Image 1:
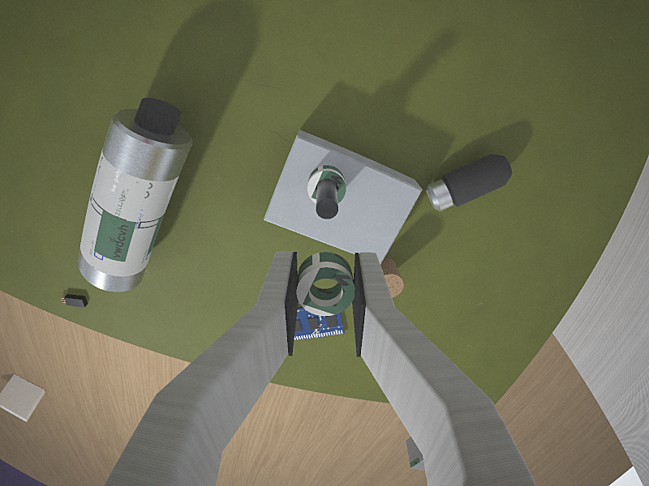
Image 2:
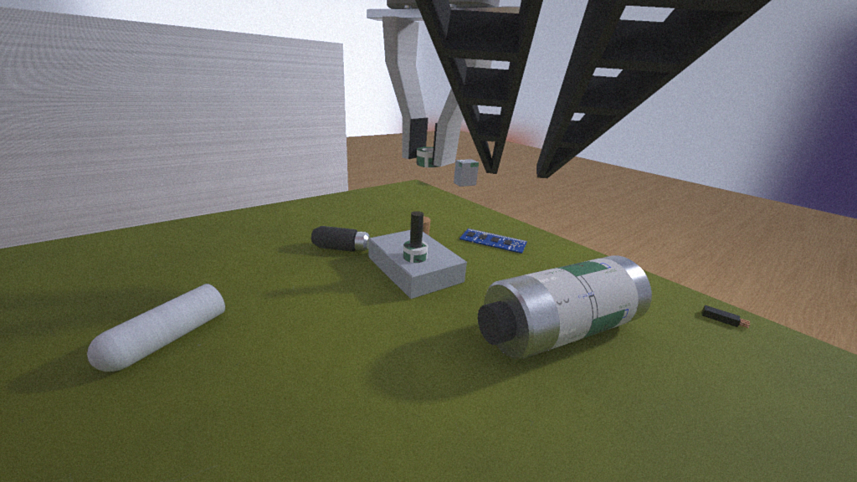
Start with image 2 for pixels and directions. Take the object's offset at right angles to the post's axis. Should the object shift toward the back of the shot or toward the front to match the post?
Toward the front

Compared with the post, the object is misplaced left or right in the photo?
Right

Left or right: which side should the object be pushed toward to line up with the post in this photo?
left

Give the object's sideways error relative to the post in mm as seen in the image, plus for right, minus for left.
+7.4 mm
